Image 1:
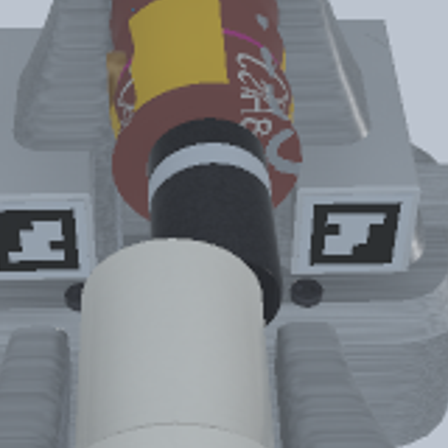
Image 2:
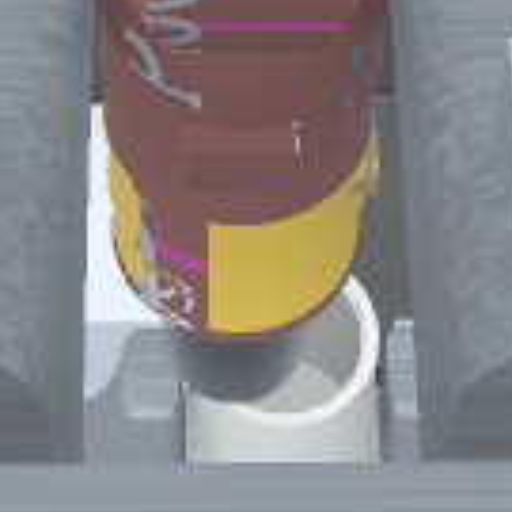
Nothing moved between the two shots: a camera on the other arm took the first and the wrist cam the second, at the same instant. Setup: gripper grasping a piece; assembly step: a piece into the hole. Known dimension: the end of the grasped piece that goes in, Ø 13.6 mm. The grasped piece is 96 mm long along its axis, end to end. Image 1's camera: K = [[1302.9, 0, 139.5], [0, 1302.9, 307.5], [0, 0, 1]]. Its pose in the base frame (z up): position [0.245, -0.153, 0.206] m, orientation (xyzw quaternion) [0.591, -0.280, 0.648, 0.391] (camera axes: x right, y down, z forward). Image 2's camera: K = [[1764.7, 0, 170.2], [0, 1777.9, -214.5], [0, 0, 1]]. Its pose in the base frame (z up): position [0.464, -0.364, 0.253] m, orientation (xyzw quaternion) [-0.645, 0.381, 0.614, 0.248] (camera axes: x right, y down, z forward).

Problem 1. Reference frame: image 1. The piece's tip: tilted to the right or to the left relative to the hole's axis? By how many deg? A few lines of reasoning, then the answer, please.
Tip at (218, 302)
50 mm back along its center line: (193, 18)
If it were straight, that would be at (203, 18)
The difference has a component of 10.3 px to the left
At about 7.76 px/mm, that's 10.3 / 7.76 = 1.3 mm
Its rear end leans asin(1.3 / 50) = 1° that way, so its tip points to the right
Answer: right, 1°

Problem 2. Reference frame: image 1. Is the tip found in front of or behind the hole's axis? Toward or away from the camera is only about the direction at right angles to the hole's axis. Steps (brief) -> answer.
Image 1: tip at (218, 302), hole at (171, 303)
Image 2: tip at (232, 338), hole at (283, 332)
Let g be the gap along the axis, d the offset away from image 1's camera, and s the offset to the right in image 1
s ≈ 4.8 mm
In image 1 it looks 0.0 mm out along the axis: 0.73 g - 0.68 d + 0.02 s = 0.0
In image 2 it looks -0.6 mm out along the axis: 0.44 g - 0.9 d - 0.02 s = -0.6
Solving: g = 0.7 mm, d = 0.9 mm
Answer: behind

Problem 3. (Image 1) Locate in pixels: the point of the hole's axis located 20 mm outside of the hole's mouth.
(169, 173)

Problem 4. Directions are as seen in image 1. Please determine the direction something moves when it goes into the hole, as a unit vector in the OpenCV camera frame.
[0.00, 0.74, -0.68]

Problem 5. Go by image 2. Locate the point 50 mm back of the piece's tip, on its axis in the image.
(239, 33)

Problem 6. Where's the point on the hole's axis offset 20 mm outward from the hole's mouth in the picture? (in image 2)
(284, 228)

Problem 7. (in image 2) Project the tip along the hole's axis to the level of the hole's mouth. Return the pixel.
(232, 342)

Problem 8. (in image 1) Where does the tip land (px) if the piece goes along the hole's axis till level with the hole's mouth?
(219, 308)

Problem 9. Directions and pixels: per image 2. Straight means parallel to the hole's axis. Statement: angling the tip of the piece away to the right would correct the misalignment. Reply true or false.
true

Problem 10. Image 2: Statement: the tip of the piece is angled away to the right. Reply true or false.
false
